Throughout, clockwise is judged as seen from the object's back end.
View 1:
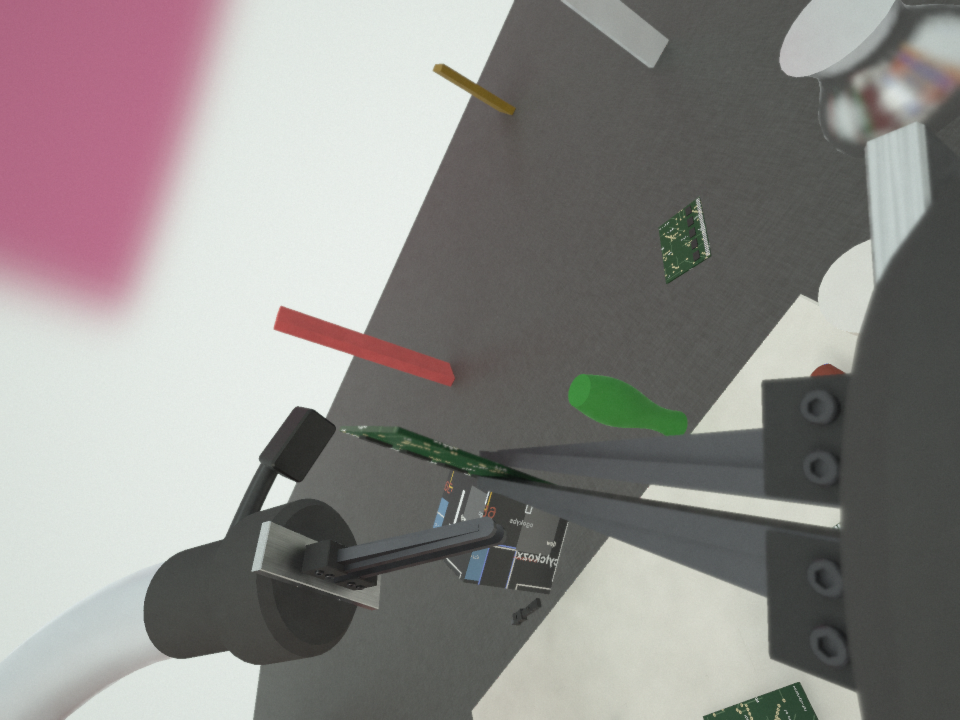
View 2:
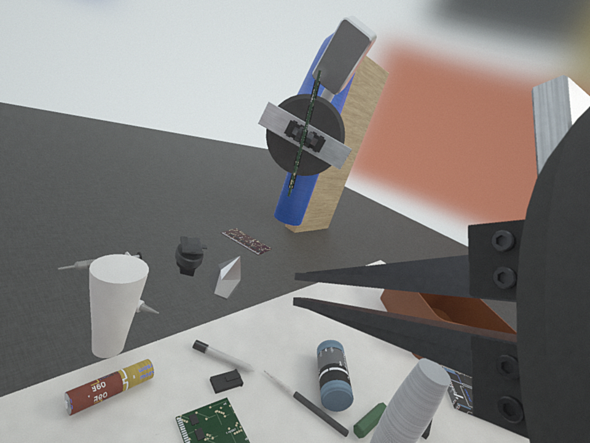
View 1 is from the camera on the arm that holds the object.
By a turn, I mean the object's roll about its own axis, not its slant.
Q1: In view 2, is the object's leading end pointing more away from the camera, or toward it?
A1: toward
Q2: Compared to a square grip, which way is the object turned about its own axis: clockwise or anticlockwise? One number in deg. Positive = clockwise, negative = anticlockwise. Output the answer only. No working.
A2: 14
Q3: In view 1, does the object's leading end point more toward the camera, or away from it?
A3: away
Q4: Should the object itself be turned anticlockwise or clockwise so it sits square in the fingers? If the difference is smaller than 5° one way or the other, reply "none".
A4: anticlockwise
